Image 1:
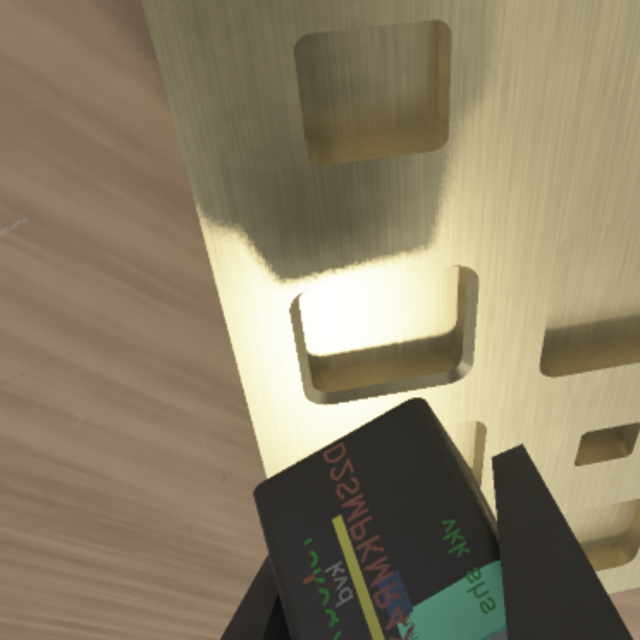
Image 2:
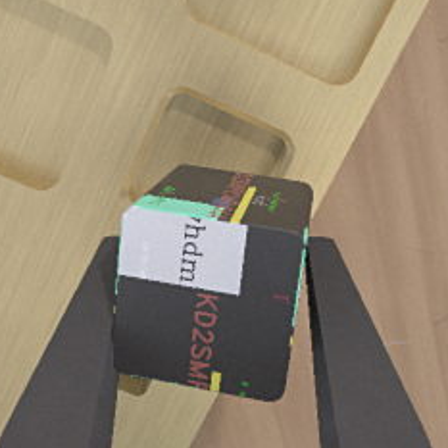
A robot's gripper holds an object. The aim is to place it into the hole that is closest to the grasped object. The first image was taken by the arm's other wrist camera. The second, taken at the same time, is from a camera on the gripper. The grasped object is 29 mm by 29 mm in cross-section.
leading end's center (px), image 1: (368, 478)
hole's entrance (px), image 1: (387, 340)
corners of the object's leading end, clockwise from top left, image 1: (246, 489), (420, 390), (471, 469), (325, 552)
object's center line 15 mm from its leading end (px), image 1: (403, 565)
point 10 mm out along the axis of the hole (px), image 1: (398, 381)
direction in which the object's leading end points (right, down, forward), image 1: [-0.37, -0.61, 0.70]
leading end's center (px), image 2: (235, 240)
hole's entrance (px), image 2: (206, 173)
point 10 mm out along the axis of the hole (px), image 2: (205, 186)
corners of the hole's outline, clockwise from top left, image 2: (174, 89), (292, 143), (236, 252), (122, 202)
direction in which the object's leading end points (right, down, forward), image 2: [0.17, -0.19, 0.97]
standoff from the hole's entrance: 29.1 mm
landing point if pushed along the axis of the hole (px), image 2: (233, 195)
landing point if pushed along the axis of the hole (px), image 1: (343, 339)

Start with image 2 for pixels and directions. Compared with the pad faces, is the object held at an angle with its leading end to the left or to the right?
right

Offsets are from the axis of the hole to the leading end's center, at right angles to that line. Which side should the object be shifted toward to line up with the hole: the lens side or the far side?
the lens side

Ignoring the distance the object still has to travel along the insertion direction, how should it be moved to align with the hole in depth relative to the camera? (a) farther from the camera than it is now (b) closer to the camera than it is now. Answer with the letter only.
b

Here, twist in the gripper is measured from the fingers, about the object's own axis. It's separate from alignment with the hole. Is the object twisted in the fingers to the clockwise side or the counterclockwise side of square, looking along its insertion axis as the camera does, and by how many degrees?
the clockwise side, 6 degrees

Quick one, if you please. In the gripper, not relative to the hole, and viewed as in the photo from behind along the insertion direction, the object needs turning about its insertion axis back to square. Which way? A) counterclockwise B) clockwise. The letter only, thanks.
A

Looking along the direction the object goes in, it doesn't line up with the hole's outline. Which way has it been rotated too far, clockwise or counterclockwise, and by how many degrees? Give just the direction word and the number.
counterclockwise 19

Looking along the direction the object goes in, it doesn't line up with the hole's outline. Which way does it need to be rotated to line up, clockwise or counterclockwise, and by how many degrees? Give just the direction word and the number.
clockwise 19

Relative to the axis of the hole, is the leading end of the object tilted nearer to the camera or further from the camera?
further

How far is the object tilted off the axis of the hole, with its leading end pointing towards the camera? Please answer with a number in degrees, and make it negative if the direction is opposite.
-4
